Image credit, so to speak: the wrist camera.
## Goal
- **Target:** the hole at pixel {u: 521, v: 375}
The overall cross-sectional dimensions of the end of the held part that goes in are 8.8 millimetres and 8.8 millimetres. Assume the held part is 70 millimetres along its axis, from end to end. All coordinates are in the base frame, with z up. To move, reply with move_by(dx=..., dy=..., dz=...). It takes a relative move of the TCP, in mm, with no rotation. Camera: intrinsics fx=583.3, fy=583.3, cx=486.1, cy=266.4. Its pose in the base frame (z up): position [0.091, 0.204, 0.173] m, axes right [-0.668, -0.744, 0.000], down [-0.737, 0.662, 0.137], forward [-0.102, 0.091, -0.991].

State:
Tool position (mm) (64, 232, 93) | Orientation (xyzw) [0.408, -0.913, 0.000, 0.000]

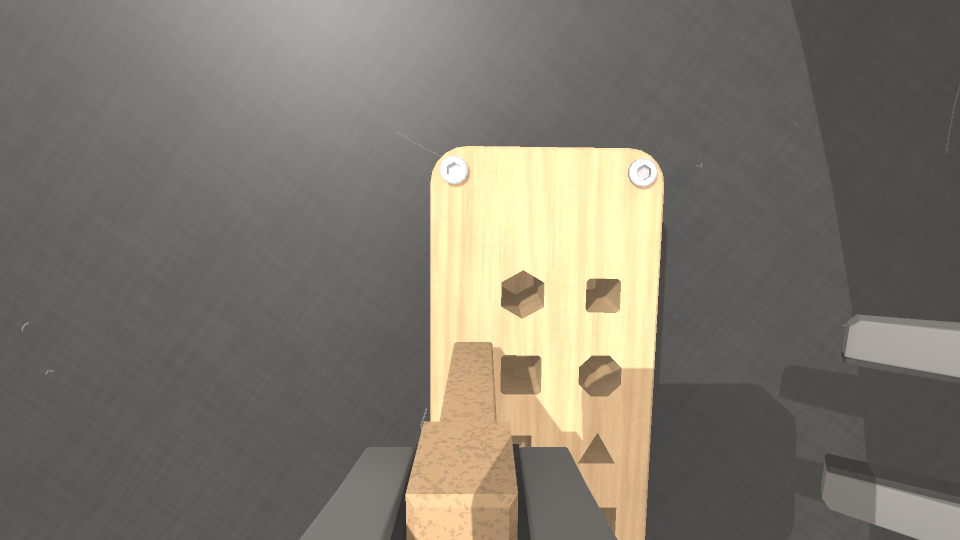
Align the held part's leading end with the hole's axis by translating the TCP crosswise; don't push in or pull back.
move_by(dx=-12, dy=-5, dz=0)

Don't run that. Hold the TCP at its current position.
move_by(dx=0, dy=0, dz=0)
